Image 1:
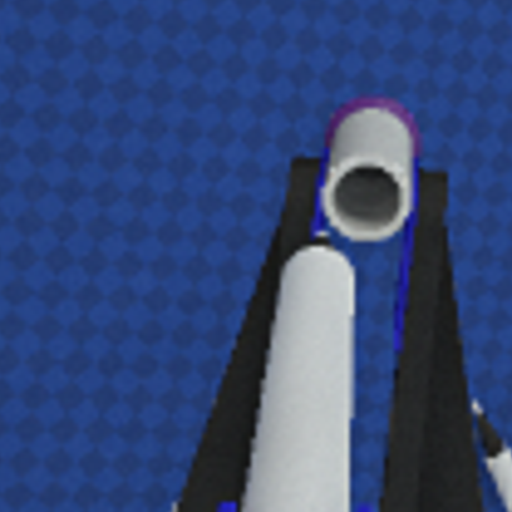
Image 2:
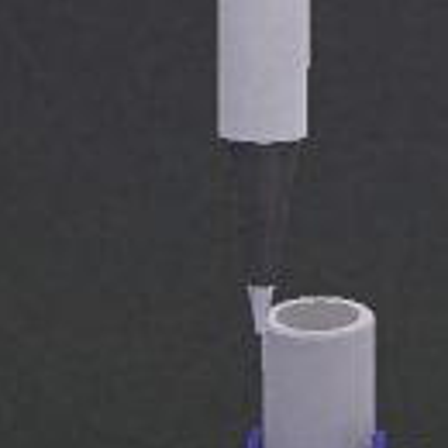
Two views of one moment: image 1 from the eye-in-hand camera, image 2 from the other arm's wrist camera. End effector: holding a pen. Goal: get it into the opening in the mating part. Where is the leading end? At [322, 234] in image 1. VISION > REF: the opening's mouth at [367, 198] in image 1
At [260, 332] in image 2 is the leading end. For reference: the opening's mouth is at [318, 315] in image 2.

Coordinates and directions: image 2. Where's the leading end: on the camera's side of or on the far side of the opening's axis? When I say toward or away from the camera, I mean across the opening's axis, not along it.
Camera's side

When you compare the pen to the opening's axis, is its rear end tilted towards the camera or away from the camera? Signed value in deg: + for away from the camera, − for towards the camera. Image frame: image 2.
0

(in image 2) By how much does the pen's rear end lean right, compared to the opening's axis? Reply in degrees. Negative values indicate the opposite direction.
1
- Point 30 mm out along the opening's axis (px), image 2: [315, 63]
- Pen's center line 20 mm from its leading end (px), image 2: [262, 159]
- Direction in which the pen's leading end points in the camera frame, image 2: [-0.03, 0.99, 0.16]
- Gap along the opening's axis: 0.2 mm
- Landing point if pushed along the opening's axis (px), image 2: [260, 334]
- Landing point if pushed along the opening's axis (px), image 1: [322, 234]

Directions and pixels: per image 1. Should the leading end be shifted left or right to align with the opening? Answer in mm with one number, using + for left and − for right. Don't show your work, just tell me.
-5.7

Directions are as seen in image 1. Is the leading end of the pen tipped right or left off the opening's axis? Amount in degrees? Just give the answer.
1° left
